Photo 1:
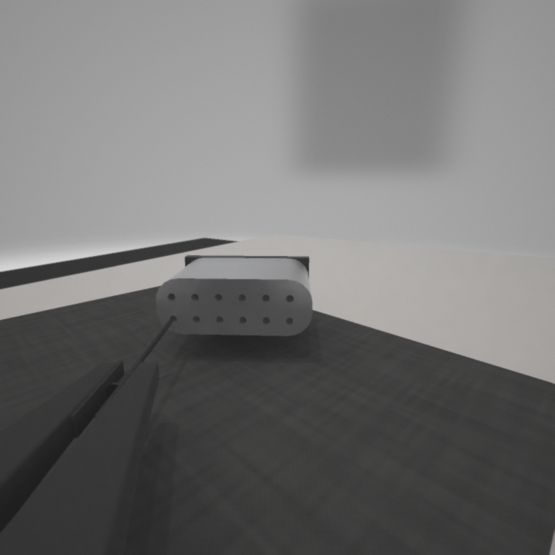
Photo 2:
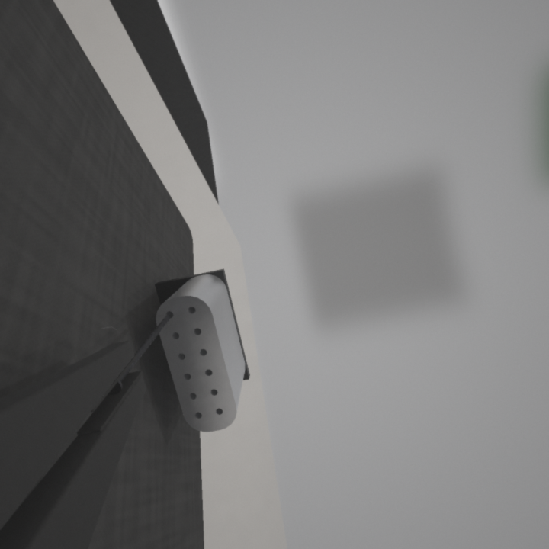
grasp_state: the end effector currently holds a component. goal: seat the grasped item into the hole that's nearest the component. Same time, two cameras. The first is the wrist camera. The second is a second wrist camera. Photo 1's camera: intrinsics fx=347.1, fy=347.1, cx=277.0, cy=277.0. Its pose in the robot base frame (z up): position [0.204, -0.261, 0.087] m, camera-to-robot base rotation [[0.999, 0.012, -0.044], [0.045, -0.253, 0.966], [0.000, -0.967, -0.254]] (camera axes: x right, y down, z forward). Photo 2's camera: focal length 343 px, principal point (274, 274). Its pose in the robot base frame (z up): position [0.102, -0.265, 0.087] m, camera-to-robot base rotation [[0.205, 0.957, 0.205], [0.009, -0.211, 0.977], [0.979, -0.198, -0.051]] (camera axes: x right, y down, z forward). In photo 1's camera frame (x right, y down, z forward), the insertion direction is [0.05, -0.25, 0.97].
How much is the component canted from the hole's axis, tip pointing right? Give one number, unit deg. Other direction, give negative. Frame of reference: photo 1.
-2.6
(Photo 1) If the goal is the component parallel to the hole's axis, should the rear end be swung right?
no
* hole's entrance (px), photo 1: (173, 319)
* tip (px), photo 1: (172, 319)
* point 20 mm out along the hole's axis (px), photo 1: (157, 336)
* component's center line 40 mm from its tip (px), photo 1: (141, 358)
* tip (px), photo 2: (169, 315)
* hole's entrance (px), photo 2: (169, 314)
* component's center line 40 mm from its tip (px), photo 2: (138, 353)
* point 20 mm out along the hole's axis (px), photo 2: (155, 329)
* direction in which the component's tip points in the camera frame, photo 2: [0.00, -0.25, 0.97]
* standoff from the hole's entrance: 1.0 mm
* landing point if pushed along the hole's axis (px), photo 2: (170, 314)
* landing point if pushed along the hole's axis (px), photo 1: (173, 318)
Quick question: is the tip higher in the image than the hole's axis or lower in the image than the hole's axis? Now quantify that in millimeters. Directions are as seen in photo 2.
higher, 0.1 mm
